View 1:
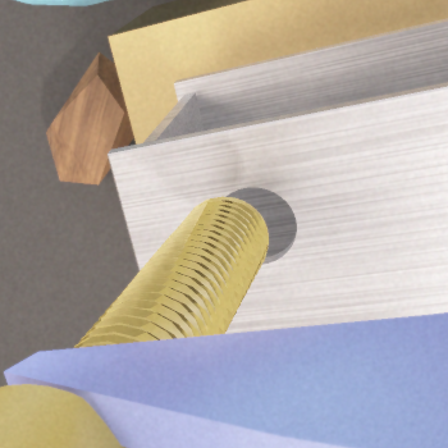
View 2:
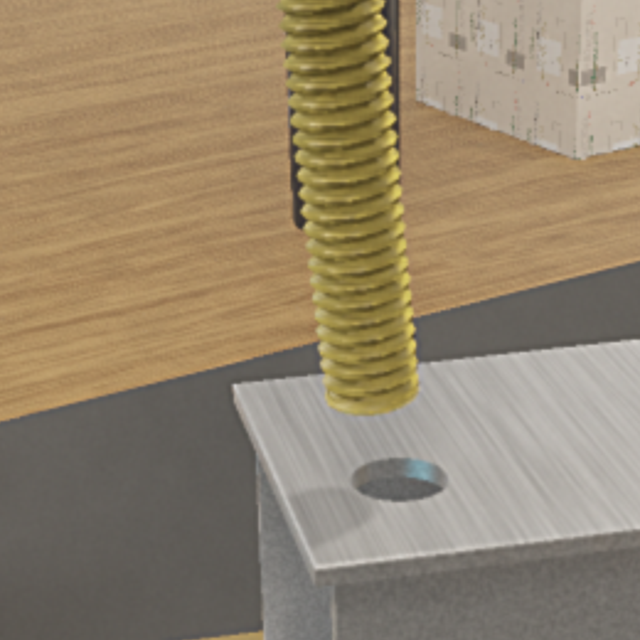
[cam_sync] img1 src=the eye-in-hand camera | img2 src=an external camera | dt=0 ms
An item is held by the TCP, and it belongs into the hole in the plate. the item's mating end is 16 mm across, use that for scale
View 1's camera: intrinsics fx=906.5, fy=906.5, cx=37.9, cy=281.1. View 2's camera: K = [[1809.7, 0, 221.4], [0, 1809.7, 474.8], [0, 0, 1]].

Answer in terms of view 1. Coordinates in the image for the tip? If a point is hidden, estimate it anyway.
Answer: (226, 236)

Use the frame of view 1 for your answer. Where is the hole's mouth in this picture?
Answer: (253, 226)

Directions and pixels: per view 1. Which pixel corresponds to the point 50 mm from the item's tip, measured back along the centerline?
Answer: (151, 346)

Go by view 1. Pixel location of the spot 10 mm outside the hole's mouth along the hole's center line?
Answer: (246, 246)

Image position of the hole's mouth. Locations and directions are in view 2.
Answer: (399, 479)

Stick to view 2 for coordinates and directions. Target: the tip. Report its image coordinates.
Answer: (372, 396)

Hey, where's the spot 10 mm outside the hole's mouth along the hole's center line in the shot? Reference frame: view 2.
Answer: (399, 425)

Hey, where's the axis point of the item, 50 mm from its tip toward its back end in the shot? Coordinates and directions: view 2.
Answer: (340, 97)

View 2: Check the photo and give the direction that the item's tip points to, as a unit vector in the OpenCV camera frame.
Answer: [0.13, 0.88, 0.46]

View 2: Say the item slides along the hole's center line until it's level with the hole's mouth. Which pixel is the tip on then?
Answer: (373, 486)

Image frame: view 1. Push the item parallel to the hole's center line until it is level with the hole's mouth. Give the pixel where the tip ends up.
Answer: (241, 205)

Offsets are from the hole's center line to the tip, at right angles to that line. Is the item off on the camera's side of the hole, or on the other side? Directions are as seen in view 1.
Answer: the camera's side

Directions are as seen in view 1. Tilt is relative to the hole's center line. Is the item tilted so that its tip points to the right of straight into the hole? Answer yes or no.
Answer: yes

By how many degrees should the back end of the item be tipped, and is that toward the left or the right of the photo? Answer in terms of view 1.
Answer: 3°, toward the right.

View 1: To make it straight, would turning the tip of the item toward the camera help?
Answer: Yes

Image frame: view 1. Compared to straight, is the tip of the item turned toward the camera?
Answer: No

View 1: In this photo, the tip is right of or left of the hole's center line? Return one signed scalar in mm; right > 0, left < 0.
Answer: -4

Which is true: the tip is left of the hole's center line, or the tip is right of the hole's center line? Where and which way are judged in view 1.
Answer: left

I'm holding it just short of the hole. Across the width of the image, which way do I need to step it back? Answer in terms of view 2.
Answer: To the right.

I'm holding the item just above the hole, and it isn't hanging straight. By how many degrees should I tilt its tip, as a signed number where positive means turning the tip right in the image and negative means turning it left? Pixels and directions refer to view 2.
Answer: -5°
